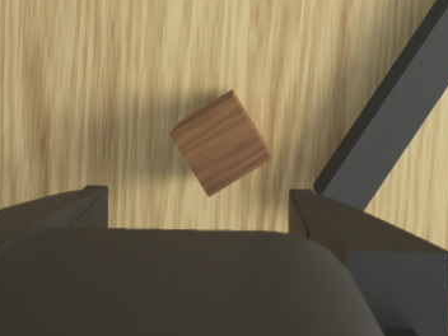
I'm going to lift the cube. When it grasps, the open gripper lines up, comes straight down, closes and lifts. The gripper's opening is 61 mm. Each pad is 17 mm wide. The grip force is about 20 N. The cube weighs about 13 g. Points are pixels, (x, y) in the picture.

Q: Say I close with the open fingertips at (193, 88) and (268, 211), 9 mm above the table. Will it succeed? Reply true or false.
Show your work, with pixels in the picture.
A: Way in: clear.
The fingers overlap it by 19 mm from their tips.
Width at the pads: 27 mm
Once gripped, the pads press on it head-on.
Weight: about 13 g
Center of mass: (221, 138), 0 mm horizontally from the middle of where it's gripped
The pads can hold that.
Answer: true
